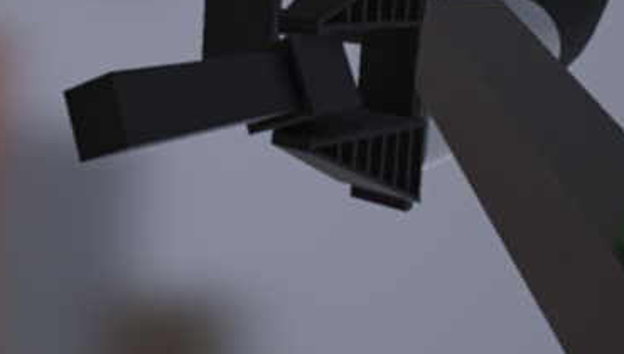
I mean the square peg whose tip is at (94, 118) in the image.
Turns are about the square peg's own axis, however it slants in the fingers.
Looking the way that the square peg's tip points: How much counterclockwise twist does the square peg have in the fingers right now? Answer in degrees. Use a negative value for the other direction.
-24

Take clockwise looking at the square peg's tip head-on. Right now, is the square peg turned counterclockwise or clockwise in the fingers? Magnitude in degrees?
Counterclockwise, 24°

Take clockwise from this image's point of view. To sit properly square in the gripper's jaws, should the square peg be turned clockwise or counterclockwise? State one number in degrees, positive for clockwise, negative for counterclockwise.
24

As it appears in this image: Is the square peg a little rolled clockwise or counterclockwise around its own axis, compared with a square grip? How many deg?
Counterclockwise, 24°
